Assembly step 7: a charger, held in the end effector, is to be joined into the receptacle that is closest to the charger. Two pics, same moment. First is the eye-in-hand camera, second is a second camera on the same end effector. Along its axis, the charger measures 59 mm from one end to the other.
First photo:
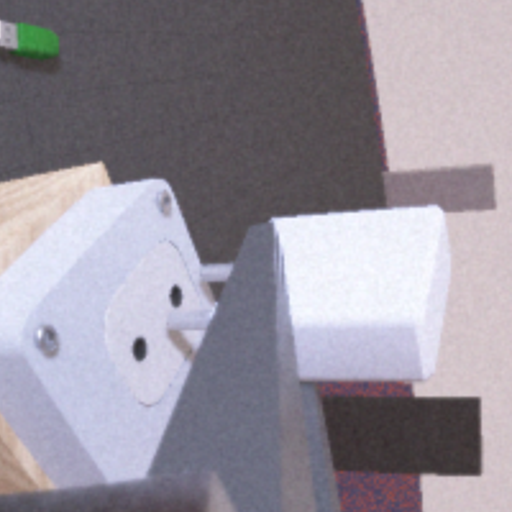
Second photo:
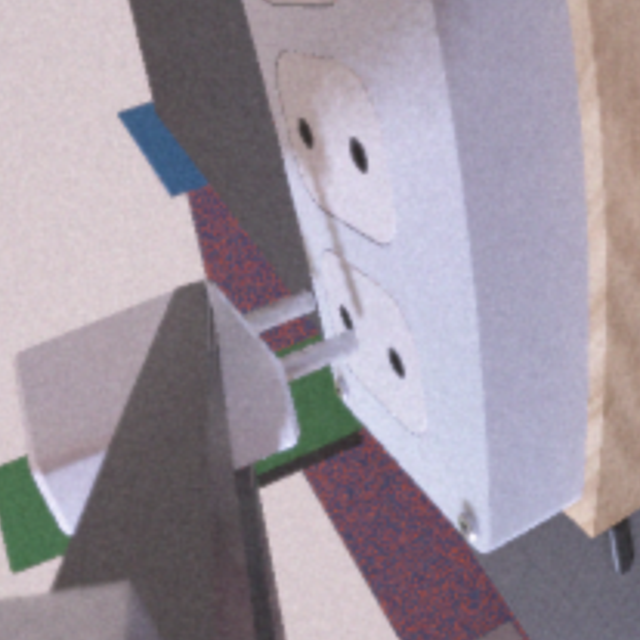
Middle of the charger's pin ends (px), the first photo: [187, 295]
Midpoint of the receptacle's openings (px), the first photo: [158, 321]
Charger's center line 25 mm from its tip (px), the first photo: [283, 292]
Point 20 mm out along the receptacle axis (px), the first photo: [236, 320]
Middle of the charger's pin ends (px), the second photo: [332, 318]
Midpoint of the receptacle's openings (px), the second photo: [369, 339]
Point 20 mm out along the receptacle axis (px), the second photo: [268, 382]
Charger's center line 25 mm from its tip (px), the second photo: [210, 368]
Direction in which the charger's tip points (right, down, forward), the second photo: [0.92, -0.37, 0.13]
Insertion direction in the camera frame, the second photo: [0.92, -0.37, 0.13]
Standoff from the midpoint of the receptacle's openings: 2.4 mm
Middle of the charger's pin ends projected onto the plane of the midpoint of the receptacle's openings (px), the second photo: [343, 313]
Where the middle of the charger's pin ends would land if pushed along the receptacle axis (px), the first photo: [178, 296]
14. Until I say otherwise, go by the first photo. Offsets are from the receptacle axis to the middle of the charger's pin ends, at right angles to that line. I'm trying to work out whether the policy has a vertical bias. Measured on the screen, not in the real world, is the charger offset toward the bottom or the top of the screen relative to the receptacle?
Top
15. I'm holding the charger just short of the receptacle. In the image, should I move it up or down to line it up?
down
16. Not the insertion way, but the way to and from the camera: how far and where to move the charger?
8.8 mm closer to the camera
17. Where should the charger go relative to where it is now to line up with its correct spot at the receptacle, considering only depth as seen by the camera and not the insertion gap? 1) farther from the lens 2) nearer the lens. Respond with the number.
2
